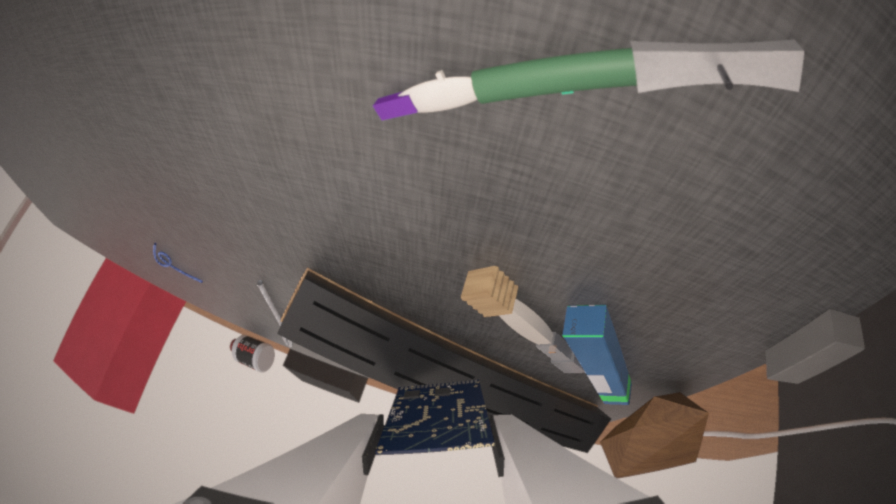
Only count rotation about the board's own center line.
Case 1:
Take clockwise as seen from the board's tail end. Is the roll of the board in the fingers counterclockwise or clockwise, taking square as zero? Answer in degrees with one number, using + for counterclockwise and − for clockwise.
+6

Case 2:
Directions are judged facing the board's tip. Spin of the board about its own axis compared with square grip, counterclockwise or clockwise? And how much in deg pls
6° clockwise

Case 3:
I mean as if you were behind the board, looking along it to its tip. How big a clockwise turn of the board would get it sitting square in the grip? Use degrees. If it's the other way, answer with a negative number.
+6

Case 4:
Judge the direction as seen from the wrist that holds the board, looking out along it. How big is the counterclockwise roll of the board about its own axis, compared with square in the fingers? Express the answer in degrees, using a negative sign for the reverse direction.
+6
